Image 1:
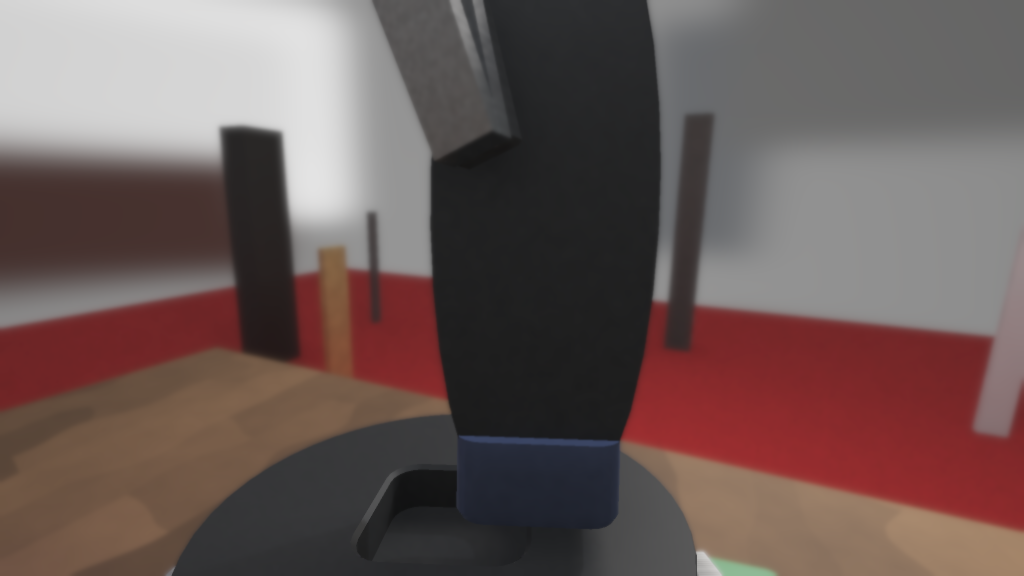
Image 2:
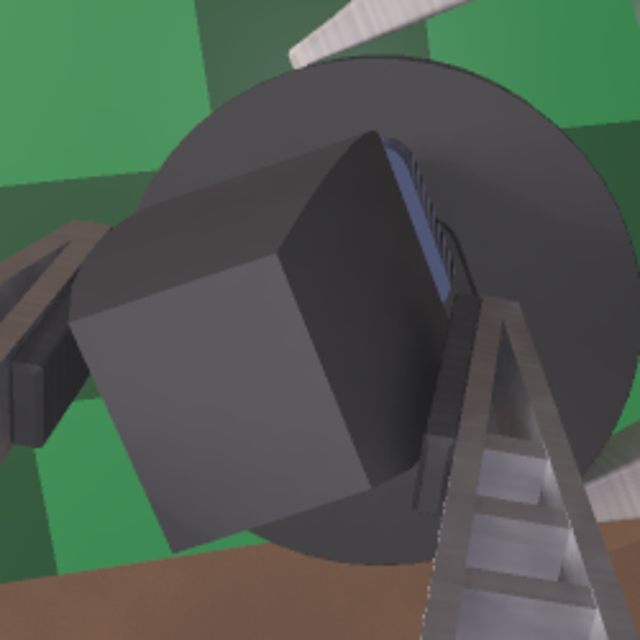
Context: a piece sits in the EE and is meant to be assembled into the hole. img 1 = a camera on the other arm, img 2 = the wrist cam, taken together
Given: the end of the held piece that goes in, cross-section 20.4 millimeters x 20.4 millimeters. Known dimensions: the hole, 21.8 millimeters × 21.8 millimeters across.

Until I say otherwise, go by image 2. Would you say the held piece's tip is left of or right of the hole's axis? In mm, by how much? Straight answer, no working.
Left, 3.7 mm
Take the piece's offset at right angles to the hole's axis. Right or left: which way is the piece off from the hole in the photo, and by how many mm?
Left, 3.7 mm
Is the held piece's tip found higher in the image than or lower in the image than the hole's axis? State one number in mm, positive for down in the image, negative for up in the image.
-11.6
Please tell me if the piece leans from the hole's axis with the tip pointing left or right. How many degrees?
Right, 4.0°
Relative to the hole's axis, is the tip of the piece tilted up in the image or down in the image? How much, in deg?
Up, 1.0°
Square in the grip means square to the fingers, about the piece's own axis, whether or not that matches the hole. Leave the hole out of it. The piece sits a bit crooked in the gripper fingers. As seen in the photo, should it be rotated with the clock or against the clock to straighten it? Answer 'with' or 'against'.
with
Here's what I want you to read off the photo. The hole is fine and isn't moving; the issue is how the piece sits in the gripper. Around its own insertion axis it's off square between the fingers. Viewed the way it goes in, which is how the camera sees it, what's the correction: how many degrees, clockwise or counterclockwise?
29.9 degrees clockwise
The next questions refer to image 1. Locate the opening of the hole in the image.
x=451, y=506
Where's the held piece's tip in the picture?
x=536, y=487
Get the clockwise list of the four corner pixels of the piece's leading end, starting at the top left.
x=476, y=456, x=595, y=460, x=618, y=530, x=456, y=523
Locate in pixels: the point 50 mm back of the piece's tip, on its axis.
x=543, y=128
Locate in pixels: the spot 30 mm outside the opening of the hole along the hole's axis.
x=449, y=299
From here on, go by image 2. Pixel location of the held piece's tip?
x=355, y=234
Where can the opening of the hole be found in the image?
x=390, y=320
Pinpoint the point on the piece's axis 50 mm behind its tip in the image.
x=278, y=335
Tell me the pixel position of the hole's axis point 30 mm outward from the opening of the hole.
x=380, y=381
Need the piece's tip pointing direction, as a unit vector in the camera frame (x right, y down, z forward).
[-0.06, -0.25, 0.97]
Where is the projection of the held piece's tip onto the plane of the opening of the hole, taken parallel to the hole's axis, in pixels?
x=357, y=230
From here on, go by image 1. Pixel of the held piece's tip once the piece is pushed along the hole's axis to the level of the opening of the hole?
x=535, y=509
